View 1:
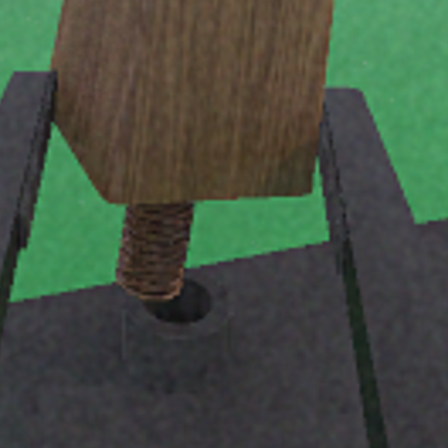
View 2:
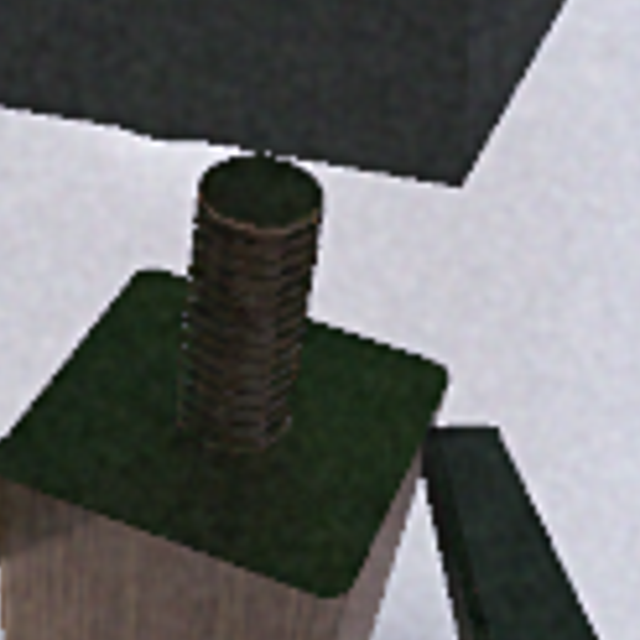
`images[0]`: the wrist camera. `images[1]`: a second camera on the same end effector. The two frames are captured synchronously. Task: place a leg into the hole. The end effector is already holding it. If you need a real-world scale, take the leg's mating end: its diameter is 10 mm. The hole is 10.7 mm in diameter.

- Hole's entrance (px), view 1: (177, 299)
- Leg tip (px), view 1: (147, 282)
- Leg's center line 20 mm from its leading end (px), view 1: (167, 160)
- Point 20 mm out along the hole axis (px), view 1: (180, 186)
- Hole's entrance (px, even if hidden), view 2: (201, 94)
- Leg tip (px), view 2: (262, 187)
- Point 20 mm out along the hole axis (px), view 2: (208, 316)
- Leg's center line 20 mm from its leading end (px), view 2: (235, 390)
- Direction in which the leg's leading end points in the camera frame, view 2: [0.11, -0.84, -0.53]
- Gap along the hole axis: 0.0059 m
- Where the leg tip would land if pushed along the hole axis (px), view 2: (261, 117)
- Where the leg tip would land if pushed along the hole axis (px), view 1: (147, 315)
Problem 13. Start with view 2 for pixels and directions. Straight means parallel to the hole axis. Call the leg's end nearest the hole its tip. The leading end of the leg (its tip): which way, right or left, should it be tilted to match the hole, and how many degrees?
Left, 7°
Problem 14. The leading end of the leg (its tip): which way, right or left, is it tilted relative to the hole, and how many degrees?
Right, 7°
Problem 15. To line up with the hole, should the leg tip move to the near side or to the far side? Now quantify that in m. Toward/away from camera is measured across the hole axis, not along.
0.0039 m to the far side
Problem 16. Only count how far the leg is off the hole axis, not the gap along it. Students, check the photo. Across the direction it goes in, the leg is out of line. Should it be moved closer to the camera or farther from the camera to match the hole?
Farther
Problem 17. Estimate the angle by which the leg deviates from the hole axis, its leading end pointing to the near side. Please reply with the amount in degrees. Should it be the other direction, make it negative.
+5
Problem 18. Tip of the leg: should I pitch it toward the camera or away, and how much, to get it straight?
Away, 5°
